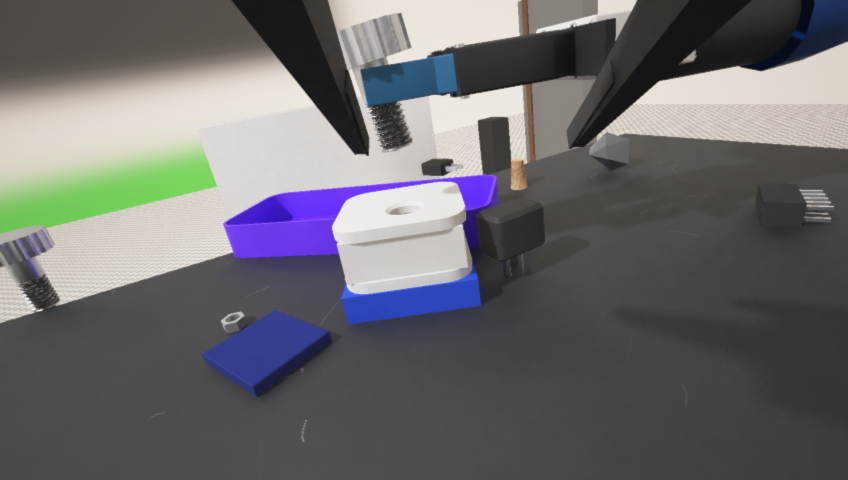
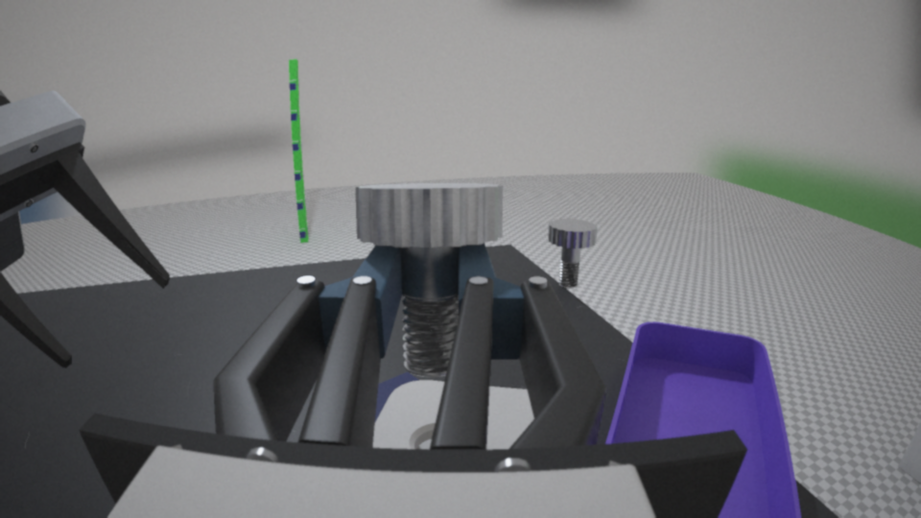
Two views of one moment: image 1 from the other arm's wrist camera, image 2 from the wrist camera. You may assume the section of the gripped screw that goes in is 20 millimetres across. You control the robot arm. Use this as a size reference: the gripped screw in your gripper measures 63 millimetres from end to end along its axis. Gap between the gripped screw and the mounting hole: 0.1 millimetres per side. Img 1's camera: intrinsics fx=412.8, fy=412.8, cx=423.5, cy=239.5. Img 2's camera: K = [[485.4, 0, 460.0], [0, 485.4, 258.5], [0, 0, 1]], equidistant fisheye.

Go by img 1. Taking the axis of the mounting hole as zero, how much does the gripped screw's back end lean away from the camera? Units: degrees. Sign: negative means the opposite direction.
-1
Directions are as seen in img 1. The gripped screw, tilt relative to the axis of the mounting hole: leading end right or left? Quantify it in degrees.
9 degrees right
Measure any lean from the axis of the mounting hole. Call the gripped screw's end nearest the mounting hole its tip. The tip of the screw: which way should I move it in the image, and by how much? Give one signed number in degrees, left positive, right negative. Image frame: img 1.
9°
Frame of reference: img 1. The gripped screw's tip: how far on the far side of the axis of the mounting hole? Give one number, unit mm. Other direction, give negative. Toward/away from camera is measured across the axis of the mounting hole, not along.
-1.6
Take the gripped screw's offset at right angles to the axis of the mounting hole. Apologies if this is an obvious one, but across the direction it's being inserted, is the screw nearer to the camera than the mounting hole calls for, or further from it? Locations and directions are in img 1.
nearer
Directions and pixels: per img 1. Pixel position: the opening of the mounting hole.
(404, 207)
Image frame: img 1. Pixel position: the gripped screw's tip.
(397, 147)
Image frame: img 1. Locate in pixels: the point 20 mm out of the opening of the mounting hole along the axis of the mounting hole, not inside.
(398, 176)
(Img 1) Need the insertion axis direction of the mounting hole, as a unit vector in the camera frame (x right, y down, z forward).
[0.15, 0.91, 0.38]
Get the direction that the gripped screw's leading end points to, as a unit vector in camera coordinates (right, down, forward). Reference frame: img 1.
[0.30, 0.87, 0.40]
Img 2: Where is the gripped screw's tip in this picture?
(432, 366)
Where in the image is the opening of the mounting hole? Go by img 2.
(439, 441)
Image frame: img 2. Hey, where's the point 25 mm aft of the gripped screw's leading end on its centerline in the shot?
(430, 298)
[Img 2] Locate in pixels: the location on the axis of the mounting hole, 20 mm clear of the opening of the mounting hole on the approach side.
(438, 401)
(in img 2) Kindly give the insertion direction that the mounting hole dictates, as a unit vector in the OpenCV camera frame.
[0.00, 0.94, 0.34]
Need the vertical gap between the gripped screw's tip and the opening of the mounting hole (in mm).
37.1
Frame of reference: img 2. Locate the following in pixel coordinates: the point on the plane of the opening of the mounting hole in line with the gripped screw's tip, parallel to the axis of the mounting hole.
(434, 445)
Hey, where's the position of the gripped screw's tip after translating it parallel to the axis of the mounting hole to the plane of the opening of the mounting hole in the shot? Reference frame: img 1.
(408, 207)
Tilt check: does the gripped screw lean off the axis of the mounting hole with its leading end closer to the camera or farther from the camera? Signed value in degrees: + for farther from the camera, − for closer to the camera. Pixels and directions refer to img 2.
-9
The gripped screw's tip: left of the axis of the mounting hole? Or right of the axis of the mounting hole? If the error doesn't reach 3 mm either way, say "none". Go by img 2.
none
